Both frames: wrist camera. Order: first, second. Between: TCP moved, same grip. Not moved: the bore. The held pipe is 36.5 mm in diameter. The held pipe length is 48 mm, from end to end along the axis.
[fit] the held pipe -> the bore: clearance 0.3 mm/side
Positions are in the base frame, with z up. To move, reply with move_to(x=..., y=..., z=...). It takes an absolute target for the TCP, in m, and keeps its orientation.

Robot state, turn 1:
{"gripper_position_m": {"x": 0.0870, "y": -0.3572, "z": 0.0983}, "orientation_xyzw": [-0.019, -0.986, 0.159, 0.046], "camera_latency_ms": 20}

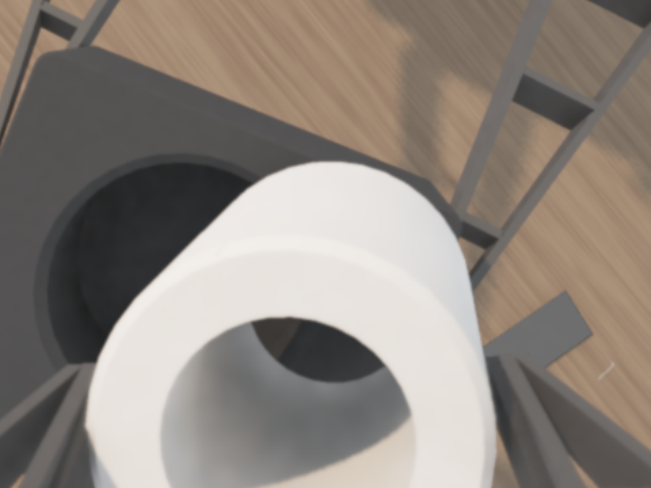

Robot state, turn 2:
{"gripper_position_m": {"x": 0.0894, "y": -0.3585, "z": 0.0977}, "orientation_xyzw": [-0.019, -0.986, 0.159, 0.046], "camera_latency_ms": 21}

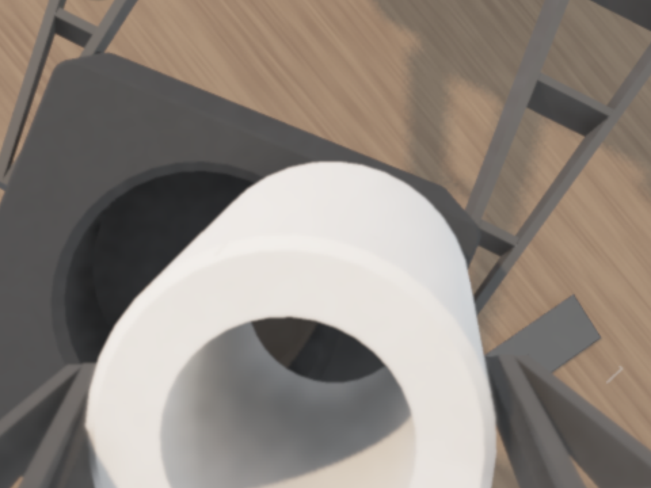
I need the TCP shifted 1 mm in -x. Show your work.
Now at {"x": 0.0894, "y": -0.3585, "z": 0.0977}
Move by {"x": -0.0010, "y": 0.0000, "z": 0.0000}
x: 0.0894 - 0.0010 = 0.0884
y: -0.3585 + 0.0000 = -0.3585
z: 0.0977 + 0.0000 = 0.0977
=> move_to(x=0.0884, y=-0.3585, z=0.0977)

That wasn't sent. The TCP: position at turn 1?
{"x": 0.0870, "y": -0.3572, "z": 0.0983}

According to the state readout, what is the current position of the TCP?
{"x": 0.0894, "y": -0.3585, "z": 0.0977}
